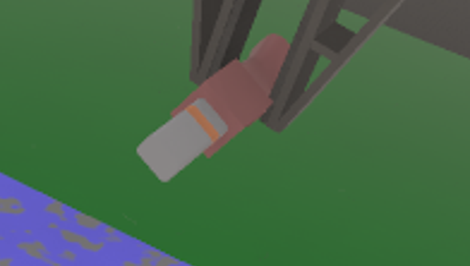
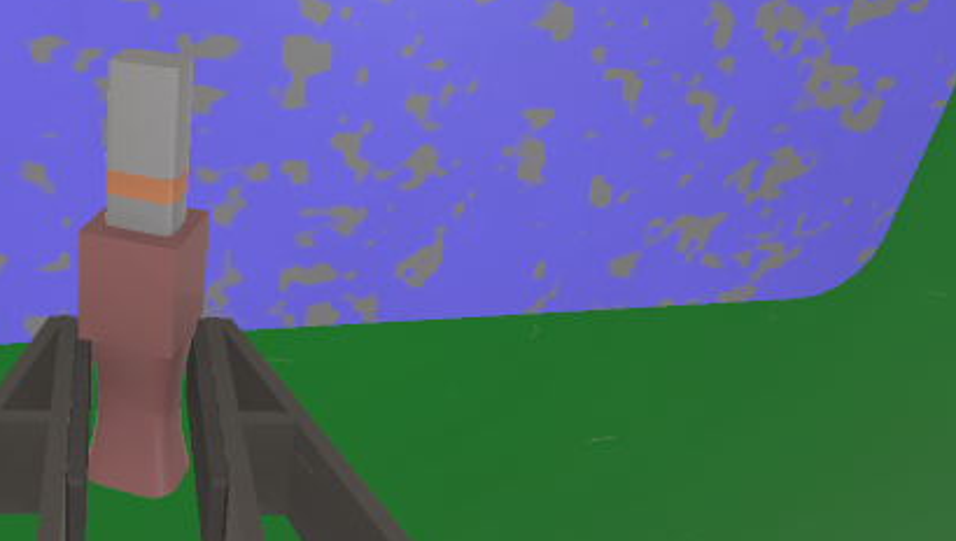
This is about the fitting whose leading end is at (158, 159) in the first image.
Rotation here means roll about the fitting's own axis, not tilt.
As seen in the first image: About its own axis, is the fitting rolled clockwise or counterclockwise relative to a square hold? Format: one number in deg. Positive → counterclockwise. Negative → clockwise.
-23
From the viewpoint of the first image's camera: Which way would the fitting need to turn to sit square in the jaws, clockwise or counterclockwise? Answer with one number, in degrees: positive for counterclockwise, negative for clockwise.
23
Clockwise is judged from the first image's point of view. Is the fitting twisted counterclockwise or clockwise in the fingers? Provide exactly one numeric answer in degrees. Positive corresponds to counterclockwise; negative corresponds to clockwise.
-23
